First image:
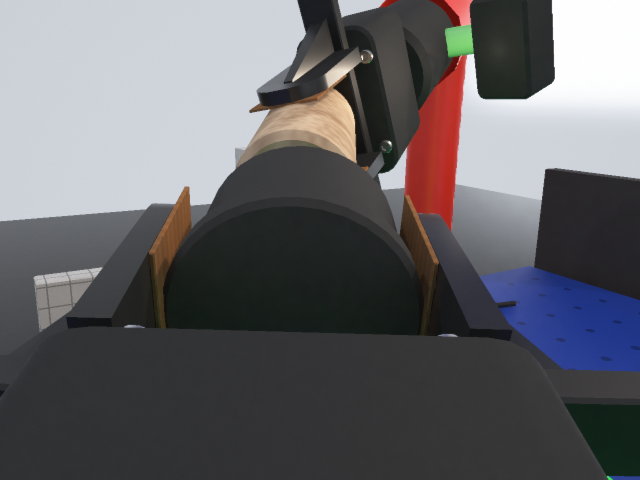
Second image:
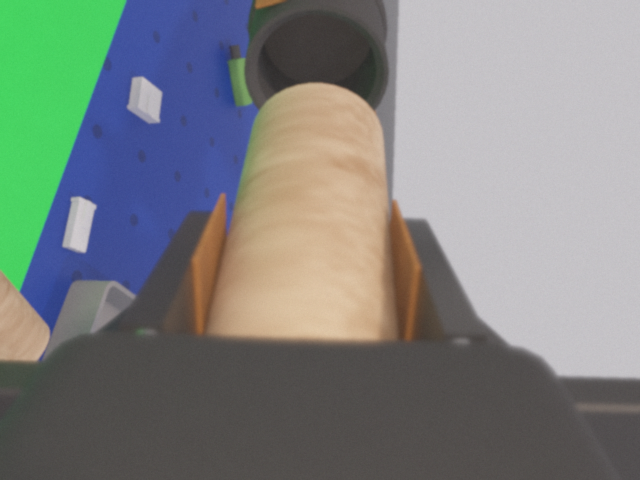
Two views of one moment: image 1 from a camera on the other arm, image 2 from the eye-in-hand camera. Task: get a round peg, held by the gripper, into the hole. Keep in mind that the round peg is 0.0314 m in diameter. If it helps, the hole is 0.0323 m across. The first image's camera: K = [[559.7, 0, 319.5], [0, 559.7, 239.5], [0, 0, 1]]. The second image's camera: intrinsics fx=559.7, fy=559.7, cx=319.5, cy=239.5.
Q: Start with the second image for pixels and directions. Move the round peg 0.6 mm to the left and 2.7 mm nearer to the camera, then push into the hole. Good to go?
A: Yes. It's already straight, so go ahead.
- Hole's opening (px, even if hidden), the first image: (300, 236)
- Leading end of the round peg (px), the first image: (293, 194)
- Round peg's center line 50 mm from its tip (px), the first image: (307, 141)
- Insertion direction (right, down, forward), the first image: [-0.01, 0.44, -0.90]
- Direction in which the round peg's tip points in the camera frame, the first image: [-0.05, 0.42, -0.91]
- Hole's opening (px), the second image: (316, 77)
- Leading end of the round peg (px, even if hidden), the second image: (317, 138)
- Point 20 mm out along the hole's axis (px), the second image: (315, 119)
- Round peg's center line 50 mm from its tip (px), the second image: (305, 297)
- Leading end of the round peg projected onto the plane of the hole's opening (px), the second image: (318, 86)
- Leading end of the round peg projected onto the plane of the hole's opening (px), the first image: (287, 236)
